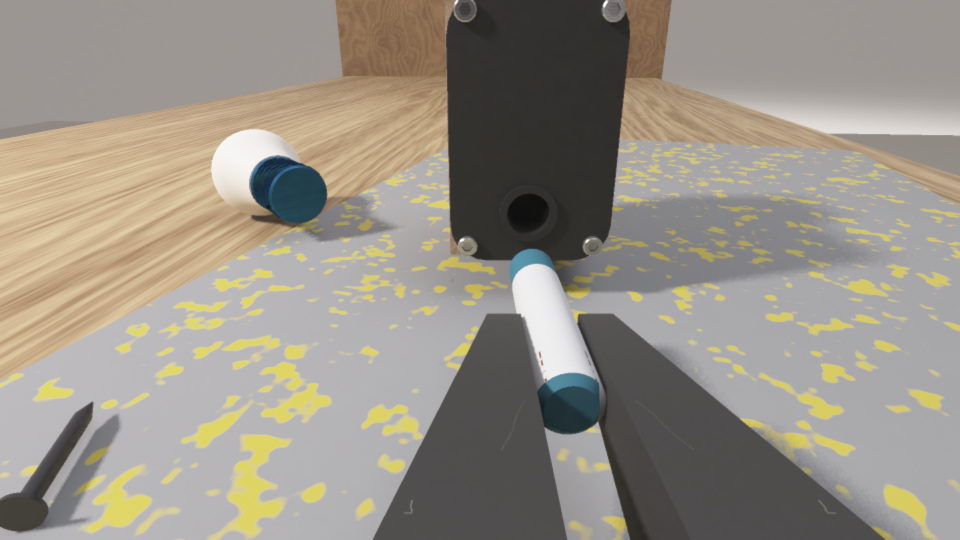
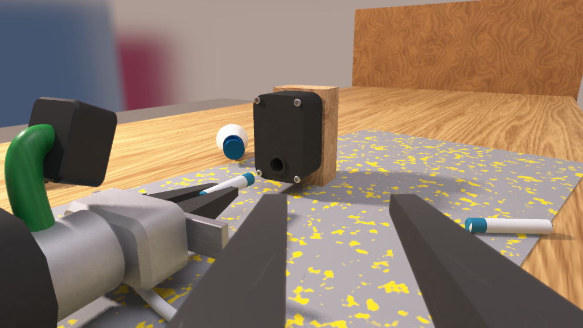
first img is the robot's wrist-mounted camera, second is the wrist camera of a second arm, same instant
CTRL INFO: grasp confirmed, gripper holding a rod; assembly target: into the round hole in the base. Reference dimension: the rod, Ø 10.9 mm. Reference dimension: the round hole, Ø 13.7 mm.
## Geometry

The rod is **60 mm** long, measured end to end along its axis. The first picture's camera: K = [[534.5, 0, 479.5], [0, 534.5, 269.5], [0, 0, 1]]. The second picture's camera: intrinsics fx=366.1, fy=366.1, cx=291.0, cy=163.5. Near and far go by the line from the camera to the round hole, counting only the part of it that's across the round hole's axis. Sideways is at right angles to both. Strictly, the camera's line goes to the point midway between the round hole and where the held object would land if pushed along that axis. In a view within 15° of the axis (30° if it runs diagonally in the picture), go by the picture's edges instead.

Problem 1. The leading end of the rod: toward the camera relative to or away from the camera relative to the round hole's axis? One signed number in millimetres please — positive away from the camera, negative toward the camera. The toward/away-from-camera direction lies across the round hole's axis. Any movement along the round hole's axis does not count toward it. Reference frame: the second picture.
+3
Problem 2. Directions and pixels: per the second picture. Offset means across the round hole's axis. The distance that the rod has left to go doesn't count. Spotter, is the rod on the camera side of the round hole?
No
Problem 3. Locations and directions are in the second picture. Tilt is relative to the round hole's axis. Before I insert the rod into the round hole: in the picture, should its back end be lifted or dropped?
Dropped
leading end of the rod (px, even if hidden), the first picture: [530, 267]
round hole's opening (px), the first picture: [528, 214]
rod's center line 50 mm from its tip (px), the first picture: [561, 373]
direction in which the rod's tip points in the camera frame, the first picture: [-0.01, -0.35, 0.94]
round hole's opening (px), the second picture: [276, 164]
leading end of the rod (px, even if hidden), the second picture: [250, 178]
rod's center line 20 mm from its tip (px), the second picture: [236, 184]
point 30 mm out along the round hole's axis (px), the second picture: [259, 173]
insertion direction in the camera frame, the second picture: [0.47, -0.25, 0.85]
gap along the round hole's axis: 40 mm
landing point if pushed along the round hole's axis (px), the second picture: [274, 166]
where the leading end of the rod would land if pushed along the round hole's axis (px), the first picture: [519, 219]
